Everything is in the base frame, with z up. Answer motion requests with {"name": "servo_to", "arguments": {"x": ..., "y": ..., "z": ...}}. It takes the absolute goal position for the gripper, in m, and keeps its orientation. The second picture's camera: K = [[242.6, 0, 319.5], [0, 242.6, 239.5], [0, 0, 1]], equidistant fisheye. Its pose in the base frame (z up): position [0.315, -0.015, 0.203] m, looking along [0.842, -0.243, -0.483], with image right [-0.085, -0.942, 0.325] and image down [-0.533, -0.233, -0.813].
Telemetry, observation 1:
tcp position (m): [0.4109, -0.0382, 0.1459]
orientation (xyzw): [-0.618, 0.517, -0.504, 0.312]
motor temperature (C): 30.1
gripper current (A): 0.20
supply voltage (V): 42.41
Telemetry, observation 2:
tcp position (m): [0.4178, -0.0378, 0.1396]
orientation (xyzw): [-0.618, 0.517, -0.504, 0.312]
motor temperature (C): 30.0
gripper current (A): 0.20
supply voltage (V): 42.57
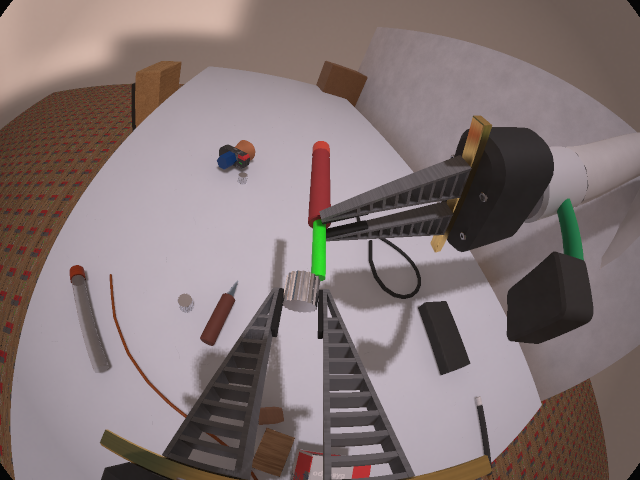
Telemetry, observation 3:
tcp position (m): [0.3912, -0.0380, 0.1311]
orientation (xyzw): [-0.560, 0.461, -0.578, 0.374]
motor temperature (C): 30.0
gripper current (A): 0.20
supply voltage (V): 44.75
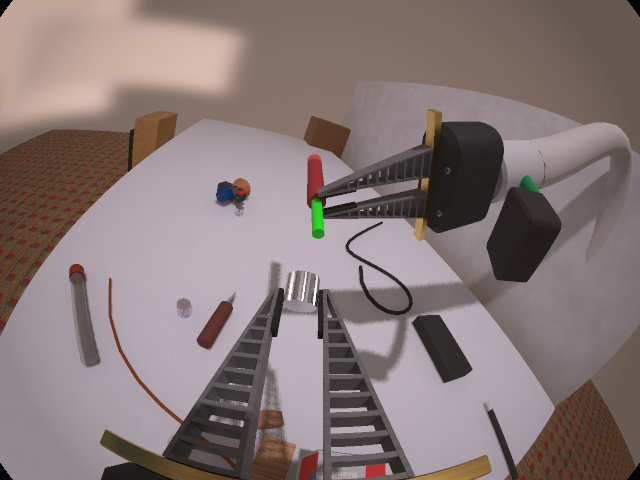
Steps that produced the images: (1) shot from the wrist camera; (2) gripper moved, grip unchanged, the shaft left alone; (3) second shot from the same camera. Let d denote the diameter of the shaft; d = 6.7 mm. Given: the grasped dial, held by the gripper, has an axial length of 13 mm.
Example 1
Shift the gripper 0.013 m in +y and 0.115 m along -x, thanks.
{"name": "servo_to", "arguments": {"x": 0.2762, "y": -0.0250, "z": 0.1311}}

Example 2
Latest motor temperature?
30.0 C
